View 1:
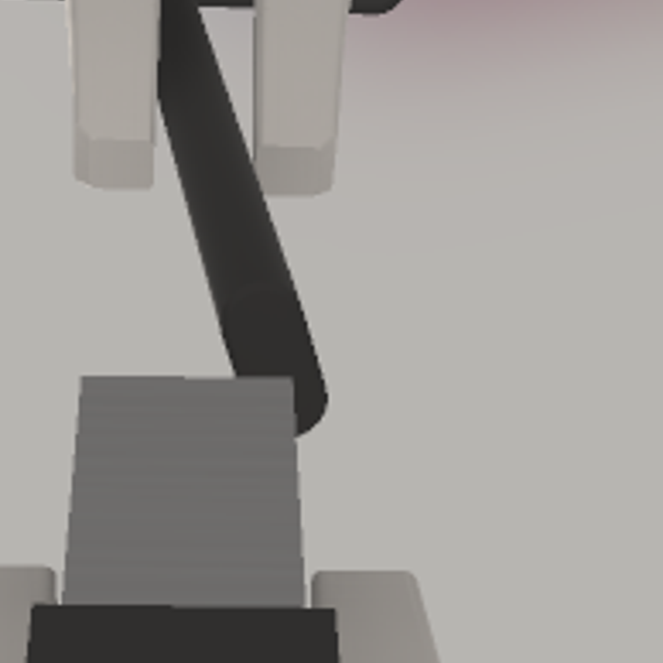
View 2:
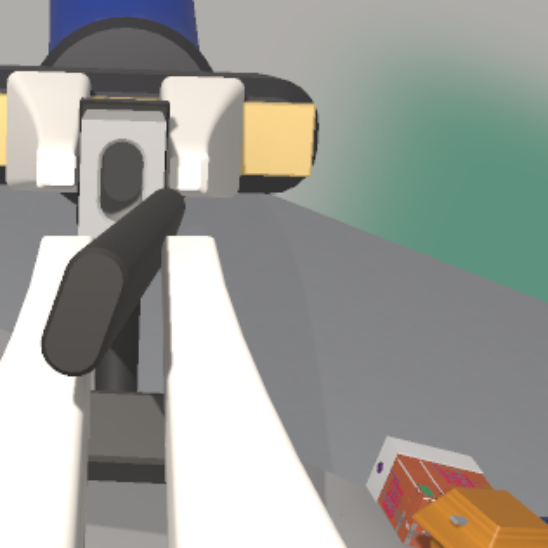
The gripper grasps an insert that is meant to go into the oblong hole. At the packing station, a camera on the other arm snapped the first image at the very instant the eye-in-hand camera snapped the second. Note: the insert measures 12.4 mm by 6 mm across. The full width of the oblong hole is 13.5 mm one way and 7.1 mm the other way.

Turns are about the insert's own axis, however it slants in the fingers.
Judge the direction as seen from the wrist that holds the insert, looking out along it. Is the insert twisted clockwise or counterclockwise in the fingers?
clockwise
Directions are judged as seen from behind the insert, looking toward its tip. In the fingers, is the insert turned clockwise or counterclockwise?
clockwise
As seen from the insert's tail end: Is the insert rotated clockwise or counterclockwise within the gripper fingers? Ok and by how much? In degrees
clockwise, 19.5°
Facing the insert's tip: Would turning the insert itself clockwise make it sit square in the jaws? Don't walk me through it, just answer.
yes
